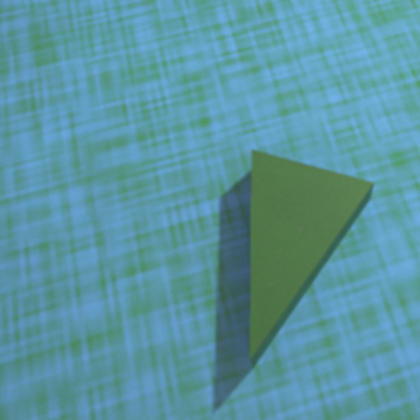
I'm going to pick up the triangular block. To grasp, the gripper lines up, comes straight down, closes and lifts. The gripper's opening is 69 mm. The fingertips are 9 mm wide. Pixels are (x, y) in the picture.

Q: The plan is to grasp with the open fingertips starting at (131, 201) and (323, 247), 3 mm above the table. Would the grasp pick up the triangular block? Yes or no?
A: No
